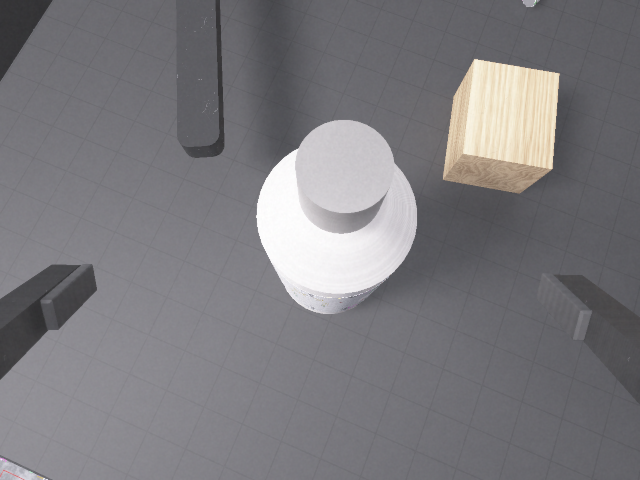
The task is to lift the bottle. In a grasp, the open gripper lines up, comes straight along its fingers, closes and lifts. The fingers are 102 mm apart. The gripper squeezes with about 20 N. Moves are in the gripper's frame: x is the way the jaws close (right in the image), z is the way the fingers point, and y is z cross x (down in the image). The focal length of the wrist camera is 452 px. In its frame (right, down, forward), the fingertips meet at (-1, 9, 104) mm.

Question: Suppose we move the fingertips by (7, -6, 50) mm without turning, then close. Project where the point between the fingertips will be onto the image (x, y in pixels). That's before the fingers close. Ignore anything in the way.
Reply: (341, 196)

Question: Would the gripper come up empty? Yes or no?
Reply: No

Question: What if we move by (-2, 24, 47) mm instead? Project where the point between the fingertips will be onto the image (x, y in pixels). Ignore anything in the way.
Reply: (311, 281)

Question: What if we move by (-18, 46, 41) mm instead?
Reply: (265, 343)

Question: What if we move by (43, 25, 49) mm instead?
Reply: (440, 282)

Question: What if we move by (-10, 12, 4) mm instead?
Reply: (277, 315)
